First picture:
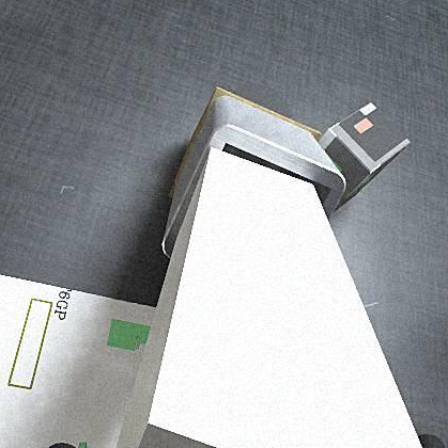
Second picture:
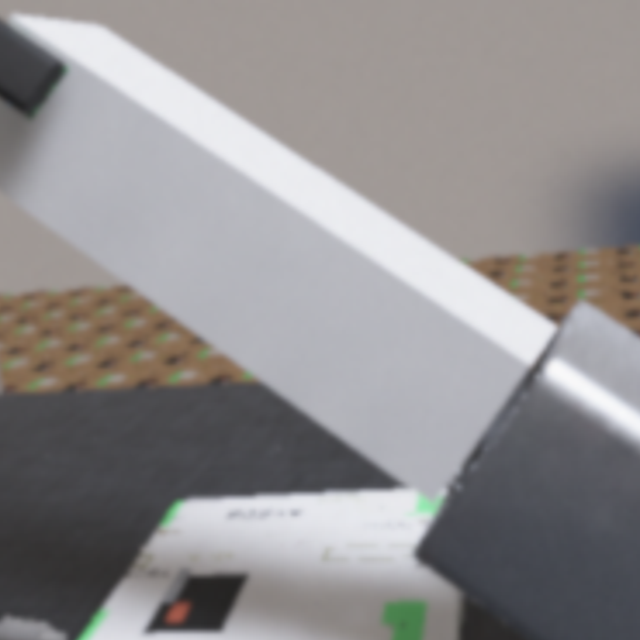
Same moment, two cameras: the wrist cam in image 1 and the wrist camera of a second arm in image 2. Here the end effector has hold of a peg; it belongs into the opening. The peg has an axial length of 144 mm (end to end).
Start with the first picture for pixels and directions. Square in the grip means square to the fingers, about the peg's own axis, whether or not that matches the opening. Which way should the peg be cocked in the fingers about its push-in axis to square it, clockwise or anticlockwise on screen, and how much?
anticlockwise, 23.4°
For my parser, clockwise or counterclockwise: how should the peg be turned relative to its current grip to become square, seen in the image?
counterclockwise
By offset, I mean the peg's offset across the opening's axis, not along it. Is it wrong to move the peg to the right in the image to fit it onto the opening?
No
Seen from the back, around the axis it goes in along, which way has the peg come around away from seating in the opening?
Counterclockwise
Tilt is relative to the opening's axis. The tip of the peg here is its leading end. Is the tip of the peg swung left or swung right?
It's swung right.
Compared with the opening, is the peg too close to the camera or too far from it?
Too close
